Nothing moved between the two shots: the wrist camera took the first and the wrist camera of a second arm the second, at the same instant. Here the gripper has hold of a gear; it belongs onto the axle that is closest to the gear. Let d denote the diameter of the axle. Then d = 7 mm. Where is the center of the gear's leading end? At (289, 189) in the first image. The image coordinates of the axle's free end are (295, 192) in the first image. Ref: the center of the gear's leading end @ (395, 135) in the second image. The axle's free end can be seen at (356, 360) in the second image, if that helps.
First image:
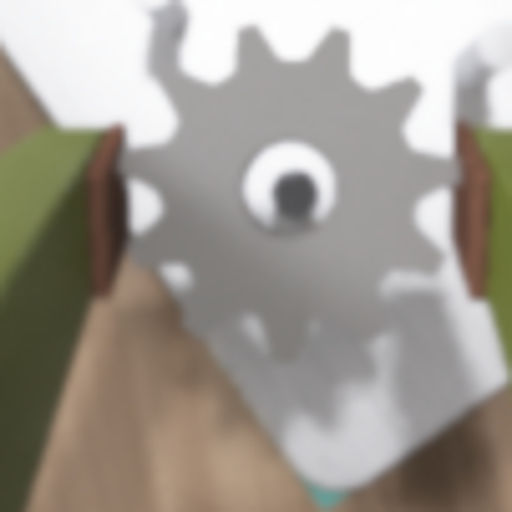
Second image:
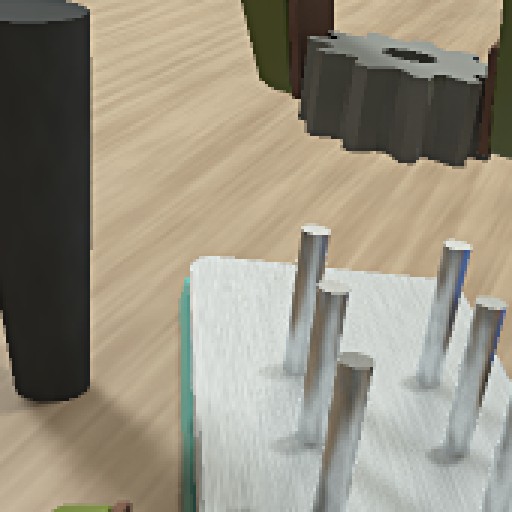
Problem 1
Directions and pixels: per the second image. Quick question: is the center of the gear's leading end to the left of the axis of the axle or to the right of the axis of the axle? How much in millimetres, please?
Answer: 0.3 mm left
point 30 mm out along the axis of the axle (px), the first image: (295, 194)
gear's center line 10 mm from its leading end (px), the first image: (289, 189)
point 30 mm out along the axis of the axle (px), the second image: (385, 199)
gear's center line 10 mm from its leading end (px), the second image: (407, 71)
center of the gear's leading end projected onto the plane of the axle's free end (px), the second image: (355, 358)
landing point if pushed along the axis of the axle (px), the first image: (291, 188)
